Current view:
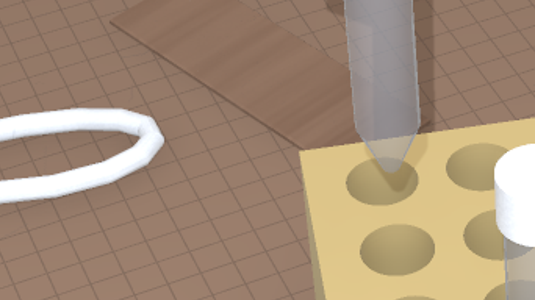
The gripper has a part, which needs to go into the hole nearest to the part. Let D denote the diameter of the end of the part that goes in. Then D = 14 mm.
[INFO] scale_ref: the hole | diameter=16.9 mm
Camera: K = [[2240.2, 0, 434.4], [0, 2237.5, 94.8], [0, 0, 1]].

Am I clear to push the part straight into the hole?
Yes. It's lined up and straight, so guide it straight in.
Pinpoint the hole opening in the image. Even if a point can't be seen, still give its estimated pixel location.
(397, 249)
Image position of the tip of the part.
(391, 167)
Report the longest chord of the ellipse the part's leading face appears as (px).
16
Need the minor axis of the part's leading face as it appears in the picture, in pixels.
11
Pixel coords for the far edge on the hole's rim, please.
(395, 224)
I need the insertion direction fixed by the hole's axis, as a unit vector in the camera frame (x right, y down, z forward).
[0.05, 0.77, 0.64]
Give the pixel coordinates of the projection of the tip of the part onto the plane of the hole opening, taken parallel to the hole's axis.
(397, 249)
